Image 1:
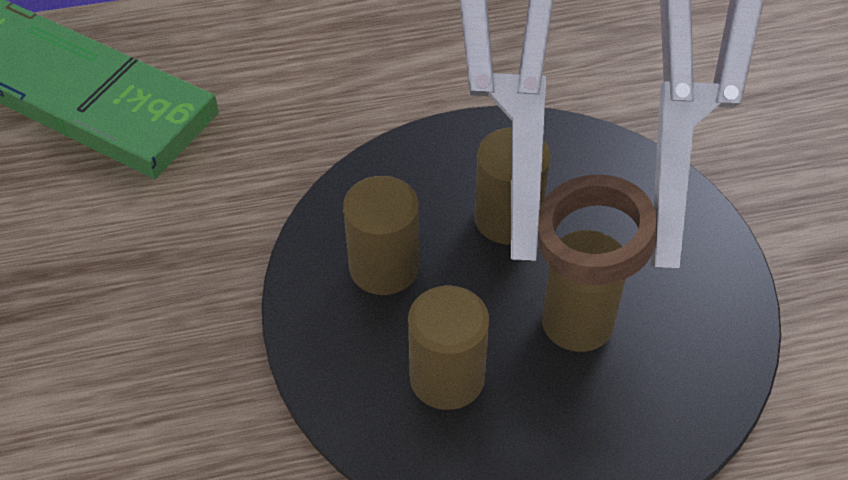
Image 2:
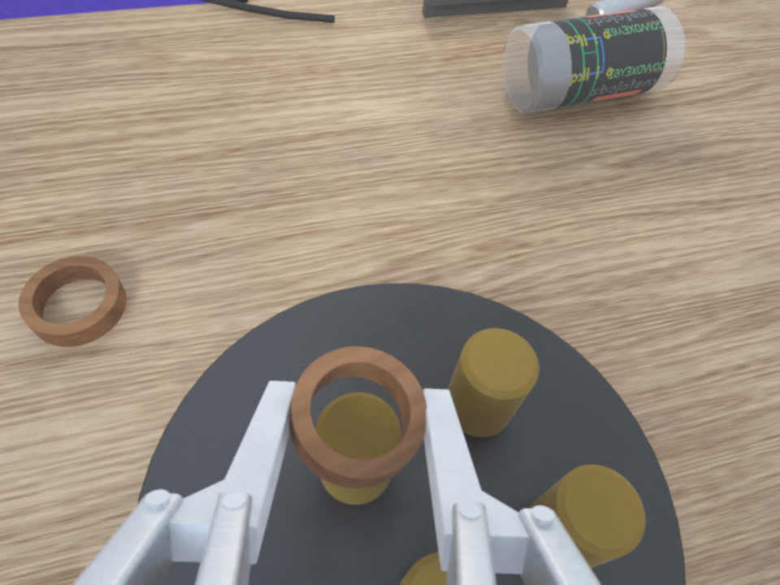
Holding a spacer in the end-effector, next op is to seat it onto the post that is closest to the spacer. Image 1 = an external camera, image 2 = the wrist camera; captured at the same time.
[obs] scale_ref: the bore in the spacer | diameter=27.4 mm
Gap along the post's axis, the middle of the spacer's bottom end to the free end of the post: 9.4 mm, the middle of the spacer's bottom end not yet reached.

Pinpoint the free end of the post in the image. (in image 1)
[590, 257]
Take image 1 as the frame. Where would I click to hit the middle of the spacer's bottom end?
[596, 238]
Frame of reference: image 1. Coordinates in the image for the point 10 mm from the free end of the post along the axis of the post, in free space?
[593, 239]
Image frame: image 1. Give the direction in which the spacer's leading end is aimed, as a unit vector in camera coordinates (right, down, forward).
[0.15, 0.61, 0.78]
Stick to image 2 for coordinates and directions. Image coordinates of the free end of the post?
[358, 430]
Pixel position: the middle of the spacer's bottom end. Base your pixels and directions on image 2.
[355, 421]
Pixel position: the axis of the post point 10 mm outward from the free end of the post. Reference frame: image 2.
[359, 418]
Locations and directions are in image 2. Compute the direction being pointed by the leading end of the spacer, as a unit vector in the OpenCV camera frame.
[-0.21, 0.52, 0.83]
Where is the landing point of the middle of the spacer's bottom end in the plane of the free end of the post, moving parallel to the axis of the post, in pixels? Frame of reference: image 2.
[354, 432]
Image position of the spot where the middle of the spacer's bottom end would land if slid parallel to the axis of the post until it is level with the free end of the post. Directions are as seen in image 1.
[593, 255]
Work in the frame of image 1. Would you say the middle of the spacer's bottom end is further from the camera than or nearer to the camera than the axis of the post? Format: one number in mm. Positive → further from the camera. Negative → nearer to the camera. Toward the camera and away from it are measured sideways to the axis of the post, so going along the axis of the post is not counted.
0.9
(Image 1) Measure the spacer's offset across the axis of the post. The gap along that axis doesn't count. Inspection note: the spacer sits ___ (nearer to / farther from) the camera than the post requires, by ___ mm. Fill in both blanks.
Farther from, 0.9 mm
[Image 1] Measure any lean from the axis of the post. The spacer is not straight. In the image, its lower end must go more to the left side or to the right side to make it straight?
left
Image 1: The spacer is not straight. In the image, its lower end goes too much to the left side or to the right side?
right
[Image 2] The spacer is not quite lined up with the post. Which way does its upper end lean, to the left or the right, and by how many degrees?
To the right, 8°
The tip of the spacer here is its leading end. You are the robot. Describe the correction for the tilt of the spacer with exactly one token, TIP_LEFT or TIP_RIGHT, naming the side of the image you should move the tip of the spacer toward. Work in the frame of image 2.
TIP_RIGHT
